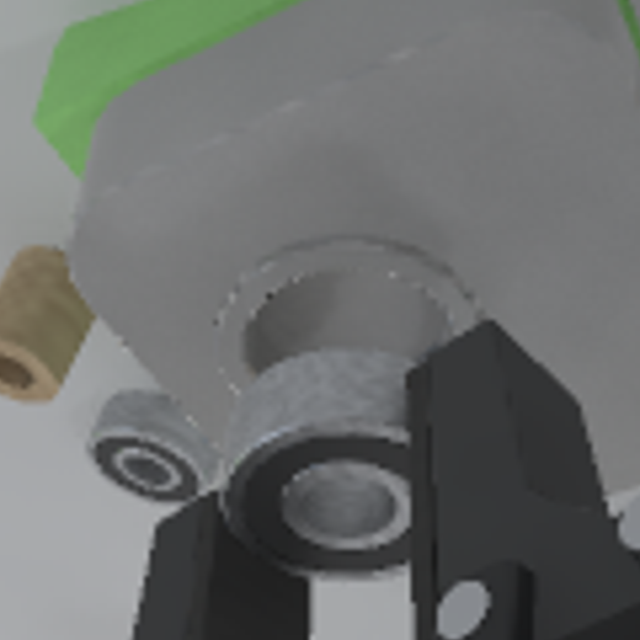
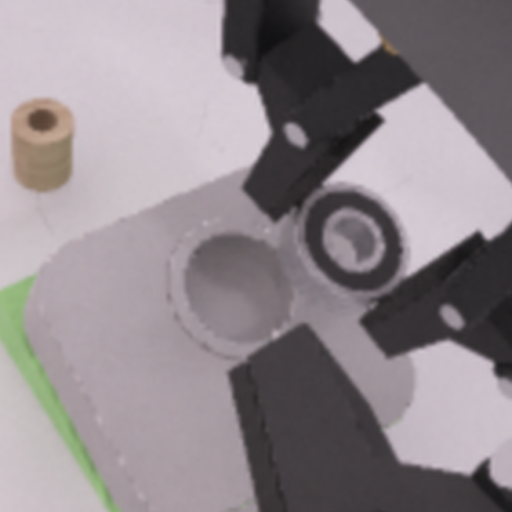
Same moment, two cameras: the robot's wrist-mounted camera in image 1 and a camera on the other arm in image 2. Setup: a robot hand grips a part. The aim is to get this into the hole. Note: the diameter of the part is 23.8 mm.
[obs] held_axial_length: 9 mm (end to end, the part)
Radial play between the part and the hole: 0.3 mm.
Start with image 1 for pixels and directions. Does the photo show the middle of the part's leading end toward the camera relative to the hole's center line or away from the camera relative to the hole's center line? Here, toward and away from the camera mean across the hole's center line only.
toward
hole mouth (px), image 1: (351, 352)
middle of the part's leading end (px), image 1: (350, 437)
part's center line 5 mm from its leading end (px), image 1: (349, 476)
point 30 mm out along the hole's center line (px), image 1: (348, 556)
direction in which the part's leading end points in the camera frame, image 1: [0.00, -0.75, 0.66]
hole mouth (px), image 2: (240, 287)
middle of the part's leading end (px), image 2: (335, 255)
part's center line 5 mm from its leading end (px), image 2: (345, 246)
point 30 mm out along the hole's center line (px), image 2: (292, 238)
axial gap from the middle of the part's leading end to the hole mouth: 0.0241 m
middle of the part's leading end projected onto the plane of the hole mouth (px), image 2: (290, 291)
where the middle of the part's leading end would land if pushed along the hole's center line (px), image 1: (352, 277)
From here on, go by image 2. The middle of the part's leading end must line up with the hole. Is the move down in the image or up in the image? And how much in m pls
up, 0.0002 m
